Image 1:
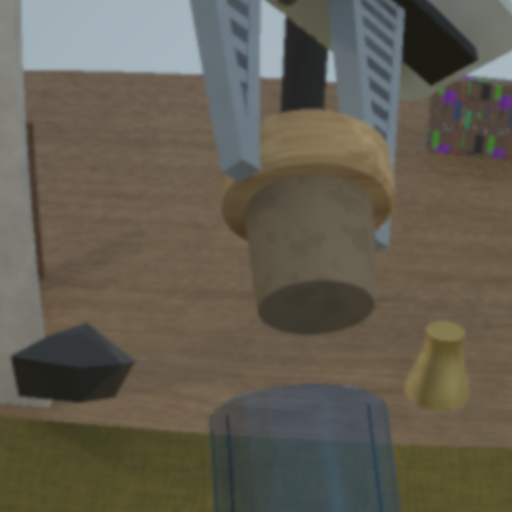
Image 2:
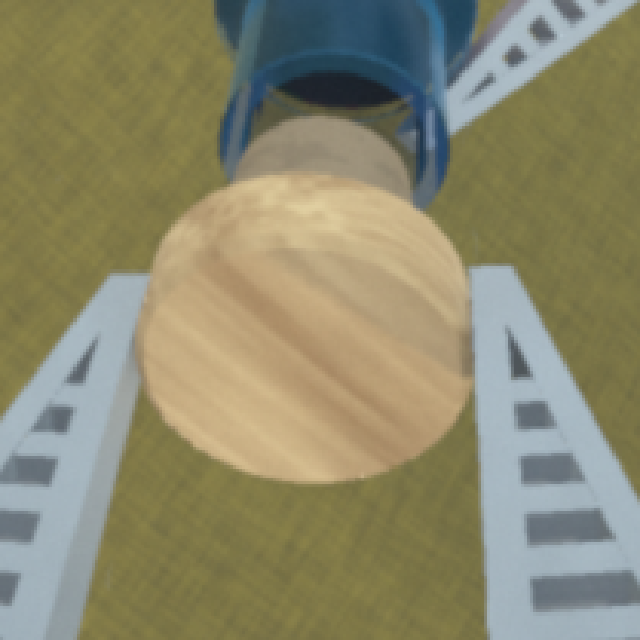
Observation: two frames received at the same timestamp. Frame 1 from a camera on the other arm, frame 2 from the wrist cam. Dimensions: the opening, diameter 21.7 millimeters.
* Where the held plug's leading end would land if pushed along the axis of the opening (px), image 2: (329, 114)
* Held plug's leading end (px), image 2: (322, 192)
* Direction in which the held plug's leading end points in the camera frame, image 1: [0.11, 0.88, -0.47]
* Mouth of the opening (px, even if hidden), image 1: (298, 416)
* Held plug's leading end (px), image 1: (316, 309)
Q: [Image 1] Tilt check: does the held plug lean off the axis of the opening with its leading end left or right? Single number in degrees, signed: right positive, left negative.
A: -1
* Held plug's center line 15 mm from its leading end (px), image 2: (312, 278)
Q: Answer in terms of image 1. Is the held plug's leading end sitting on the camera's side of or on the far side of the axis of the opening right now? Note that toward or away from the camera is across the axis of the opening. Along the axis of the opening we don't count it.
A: Camera's side
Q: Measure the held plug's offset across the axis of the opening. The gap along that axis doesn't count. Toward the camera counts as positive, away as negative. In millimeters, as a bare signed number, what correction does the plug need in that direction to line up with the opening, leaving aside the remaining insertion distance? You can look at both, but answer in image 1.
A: -3.3
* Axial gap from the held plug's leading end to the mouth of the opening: 16.2 mm
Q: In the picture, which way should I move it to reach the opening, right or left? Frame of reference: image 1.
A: left
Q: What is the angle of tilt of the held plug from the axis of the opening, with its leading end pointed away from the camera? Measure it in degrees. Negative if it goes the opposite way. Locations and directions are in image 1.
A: 0
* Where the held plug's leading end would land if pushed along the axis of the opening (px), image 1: (325, 406)
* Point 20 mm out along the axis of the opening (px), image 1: (289, 299)
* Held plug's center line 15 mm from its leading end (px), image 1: (310, 228)
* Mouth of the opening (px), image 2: (333, 152)
